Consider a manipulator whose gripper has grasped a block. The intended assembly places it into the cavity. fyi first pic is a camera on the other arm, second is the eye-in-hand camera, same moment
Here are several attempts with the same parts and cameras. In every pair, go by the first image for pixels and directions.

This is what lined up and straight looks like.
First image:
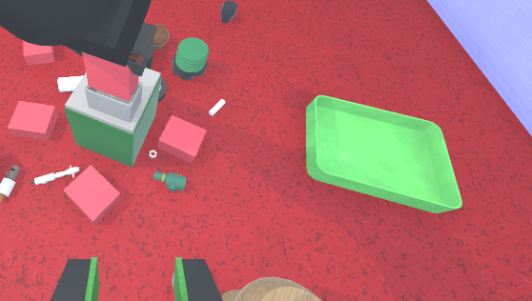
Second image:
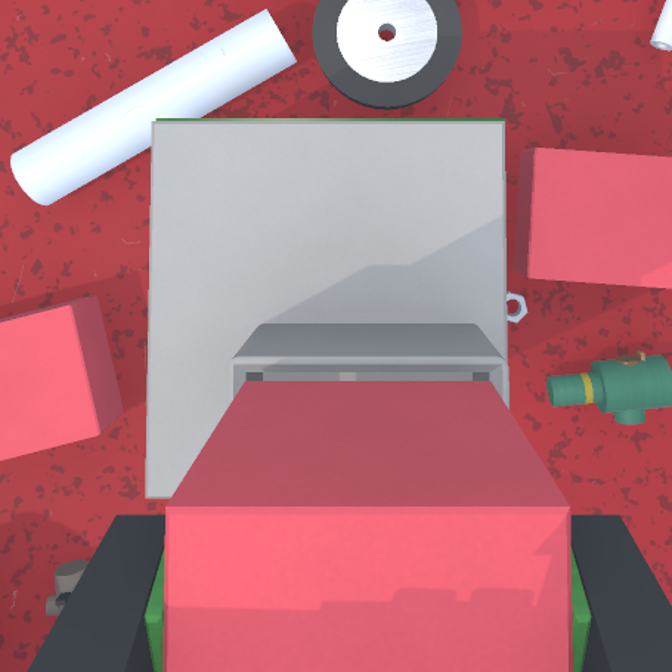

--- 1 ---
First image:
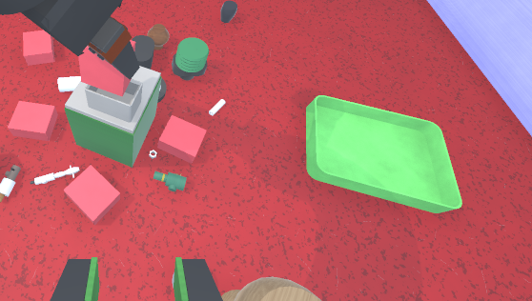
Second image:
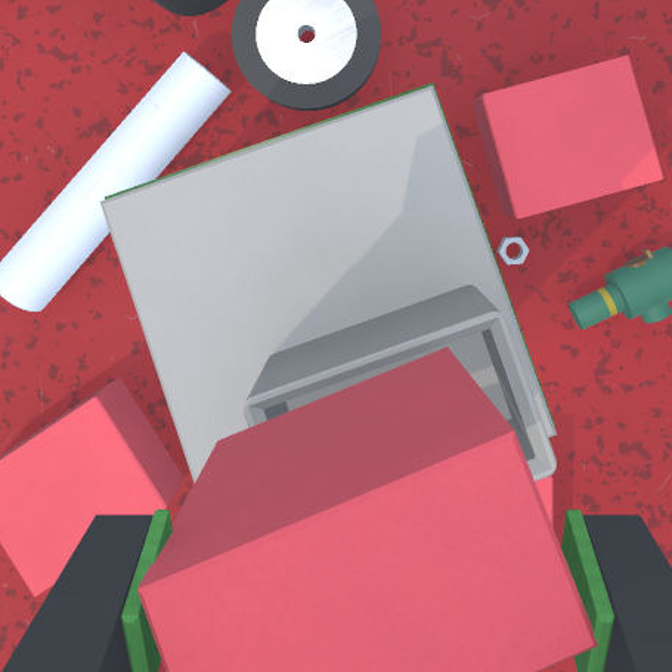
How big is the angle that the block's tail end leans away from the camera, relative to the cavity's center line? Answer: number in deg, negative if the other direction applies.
+1

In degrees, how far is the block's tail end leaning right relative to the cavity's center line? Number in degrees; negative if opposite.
+3

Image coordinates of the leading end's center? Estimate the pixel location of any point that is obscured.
(106, 80)

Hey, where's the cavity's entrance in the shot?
(113, 85)

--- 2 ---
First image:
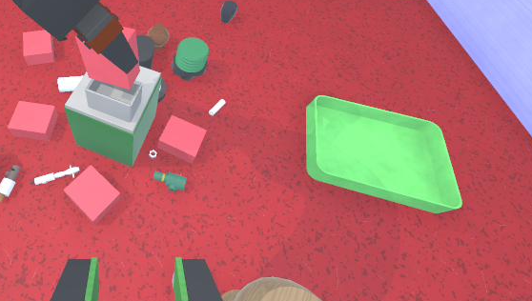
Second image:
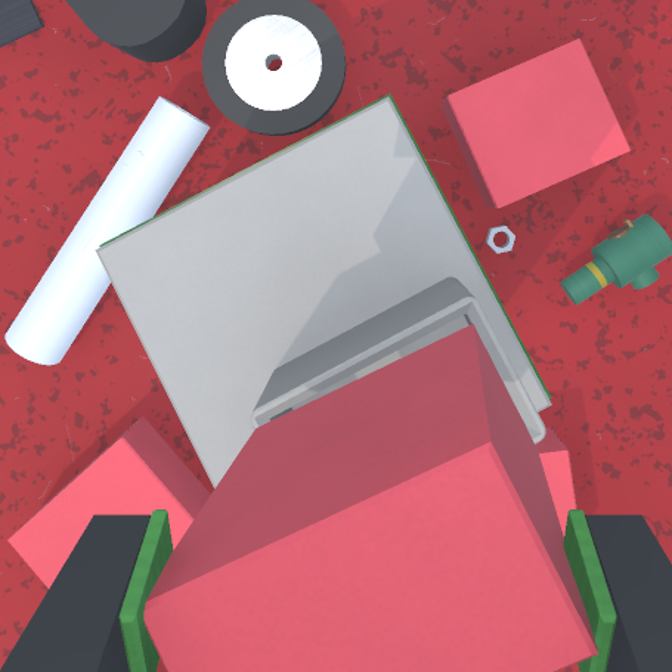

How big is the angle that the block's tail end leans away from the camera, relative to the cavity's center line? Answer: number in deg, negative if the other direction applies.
+3

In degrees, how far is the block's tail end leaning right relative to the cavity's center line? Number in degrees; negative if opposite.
-6

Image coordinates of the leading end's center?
(114, 74)

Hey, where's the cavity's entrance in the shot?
(113, 85)
